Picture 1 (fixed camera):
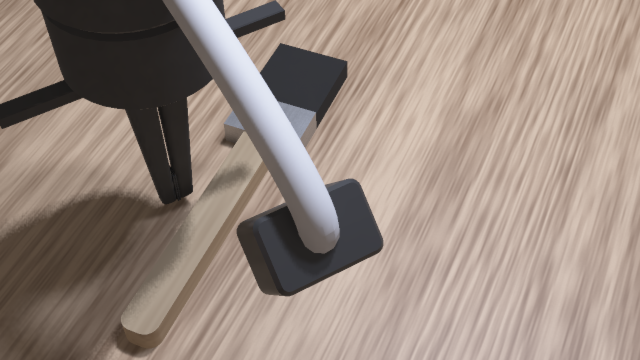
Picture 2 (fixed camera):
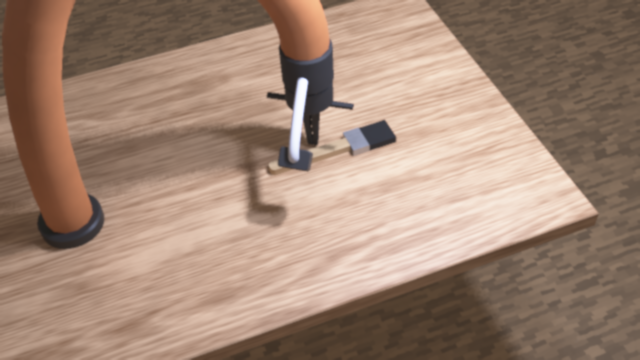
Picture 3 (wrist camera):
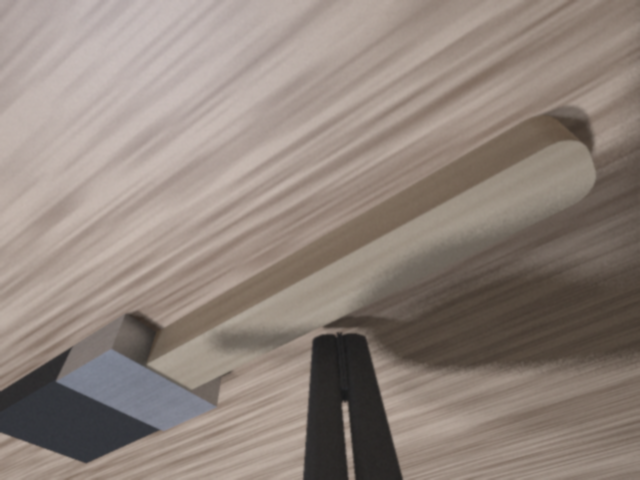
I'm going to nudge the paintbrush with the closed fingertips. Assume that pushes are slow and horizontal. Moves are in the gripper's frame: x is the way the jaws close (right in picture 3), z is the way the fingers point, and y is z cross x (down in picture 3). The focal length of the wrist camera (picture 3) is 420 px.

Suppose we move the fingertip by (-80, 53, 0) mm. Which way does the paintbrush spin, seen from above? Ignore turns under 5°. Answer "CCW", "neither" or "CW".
CW

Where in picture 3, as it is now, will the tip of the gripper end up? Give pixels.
(123, 430)
